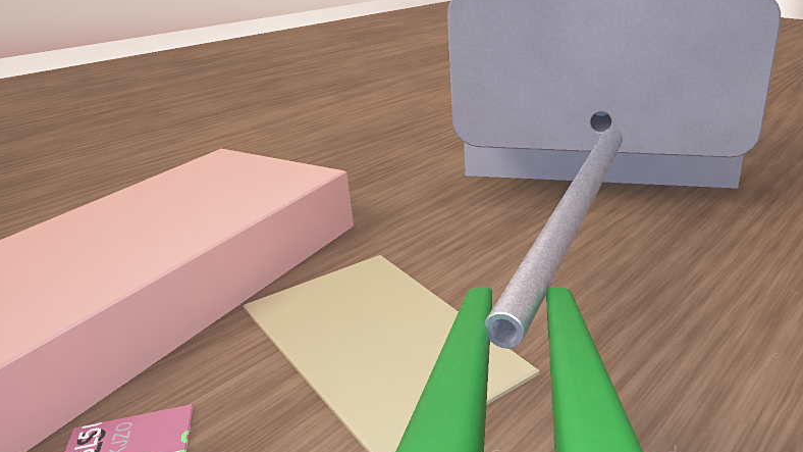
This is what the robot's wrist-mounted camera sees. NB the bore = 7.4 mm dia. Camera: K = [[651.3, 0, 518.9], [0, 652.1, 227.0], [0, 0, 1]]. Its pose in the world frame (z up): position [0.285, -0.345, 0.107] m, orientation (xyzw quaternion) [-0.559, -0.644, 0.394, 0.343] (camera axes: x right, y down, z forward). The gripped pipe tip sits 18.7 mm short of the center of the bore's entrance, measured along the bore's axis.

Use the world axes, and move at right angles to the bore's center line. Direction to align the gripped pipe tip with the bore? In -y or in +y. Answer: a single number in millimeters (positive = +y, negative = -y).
-3.6
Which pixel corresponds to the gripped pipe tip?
(612, 138)
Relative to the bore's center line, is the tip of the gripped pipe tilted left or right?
Right
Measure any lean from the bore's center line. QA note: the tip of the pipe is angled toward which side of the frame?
Right
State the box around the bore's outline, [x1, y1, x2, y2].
[590, 112, 611, 132]
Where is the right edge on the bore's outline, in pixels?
(611, 122)
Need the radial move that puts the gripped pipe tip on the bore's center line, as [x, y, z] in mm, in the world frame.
[0.1, -3.6, -0.6]
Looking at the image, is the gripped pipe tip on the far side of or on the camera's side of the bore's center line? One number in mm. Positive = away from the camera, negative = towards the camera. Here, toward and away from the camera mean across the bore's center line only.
-0.4
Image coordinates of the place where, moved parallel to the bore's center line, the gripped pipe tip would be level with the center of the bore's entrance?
(611, 121)
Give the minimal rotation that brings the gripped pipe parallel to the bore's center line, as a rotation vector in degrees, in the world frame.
[0, 3, 9]
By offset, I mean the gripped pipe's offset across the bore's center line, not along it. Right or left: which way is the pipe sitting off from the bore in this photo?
right
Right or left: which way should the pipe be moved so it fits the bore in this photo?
left
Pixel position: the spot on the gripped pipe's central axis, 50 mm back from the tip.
(582, 190)
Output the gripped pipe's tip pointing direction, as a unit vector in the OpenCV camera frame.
[0.28, -0.39, 0.88]
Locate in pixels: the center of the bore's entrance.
(601, 122)
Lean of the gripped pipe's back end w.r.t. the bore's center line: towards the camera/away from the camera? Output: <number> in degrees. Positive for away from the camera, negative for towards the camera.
-4
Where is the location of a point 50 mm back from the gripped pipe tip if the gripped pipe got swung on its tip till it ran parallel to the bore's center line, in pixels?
(613, 203)
